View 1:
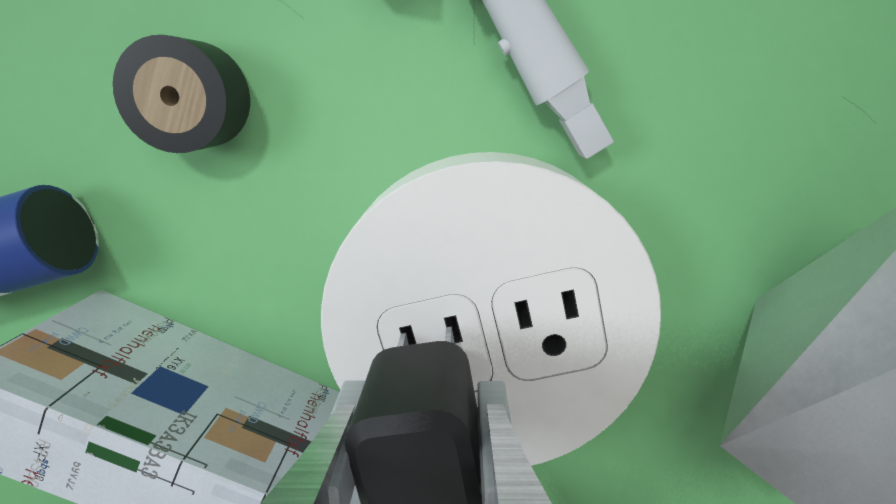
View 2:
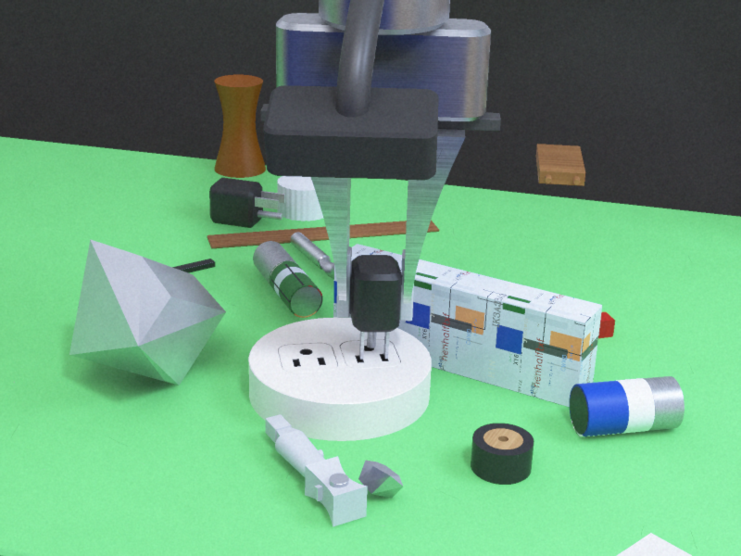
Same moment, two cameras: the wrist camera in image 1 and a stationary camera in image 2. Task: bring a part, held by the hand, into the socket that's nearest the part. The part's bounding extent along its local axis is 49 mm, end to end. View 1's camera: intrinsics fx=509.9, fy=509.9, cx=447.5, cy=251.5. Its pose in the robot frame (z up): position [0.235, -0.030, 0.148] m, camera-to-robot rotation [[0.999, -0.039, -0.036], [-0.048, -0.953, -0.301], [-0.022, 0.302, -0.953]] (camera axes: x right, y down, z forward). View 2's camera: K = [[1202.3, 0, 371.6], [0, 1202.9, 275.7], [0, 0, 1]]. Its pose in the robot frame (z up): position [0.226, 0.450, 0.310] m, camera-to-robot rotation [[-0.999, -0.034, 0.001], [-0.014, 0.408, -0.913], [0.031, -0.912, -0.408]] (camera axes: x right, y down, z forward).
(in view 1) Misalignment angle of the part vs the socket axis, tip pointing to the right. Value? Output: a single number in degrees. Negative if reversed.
1
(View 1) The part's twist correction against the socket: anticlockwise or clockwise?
The twist correction is anticlockwise.
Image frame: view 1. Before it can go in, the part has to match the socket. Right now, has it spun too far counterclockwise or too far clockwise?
clockwise
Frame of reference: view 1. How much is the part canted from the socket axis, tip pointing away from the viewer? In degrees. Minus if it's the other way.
0
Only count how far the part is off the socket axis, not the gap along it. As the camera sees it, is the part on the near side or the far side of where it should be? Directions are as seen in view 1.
the far side
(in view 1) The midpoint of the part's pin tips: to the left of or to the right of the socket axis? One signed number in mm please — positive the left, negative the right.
1.0
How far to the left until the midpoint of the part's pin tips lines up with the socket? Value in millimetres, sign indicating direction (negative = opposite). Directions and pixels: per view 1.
-1.0
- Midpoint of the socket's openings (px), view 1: [435, 350]
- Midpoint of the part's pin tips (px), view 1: [431, 356]
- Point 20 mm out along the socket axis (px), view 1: [431, 391]
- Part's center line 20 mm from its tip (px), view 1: [425, 397]
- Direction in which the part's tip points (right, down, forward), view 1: [0.04, -0.31, 0.95]
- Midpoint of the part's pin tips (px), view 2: [372, 351]
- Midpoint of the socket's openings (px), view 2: [369, 353]
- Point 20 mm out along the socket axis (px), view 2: [371, 318]
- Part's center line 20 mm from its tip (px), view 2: [374, 317]
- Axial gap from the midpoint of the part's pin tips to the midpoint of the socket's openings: 0.2 mm
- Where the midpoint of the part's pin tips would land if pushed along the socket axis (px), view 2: [372, 352]
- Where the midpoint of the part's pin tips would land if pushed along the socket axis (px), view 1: [431, 355]
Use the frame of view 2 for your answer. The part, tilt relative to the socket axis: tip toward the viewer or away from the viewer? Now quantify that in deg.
0°
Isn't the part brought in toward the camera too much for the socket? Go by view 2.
No
